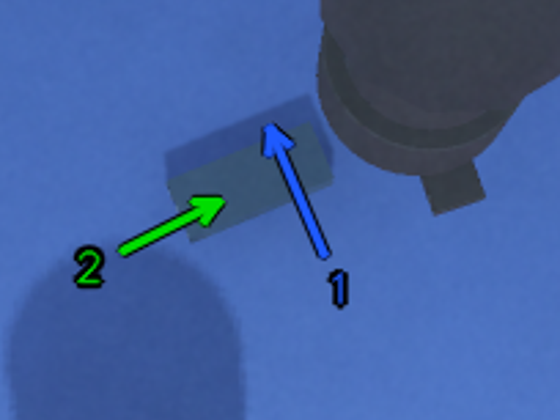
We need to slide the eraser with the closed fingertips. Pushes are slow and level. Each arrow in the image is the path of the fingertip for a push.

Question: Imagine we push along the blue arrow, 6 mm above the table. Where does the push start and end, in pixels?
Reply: From (324, 254) to (270, 129)

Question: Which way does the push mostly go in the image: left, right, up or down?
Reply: up

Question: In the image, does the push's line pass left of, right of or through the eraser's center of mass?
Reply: Right of it

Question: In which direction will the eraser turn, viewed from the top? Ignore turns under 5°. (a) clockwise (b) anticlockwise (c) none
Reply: b
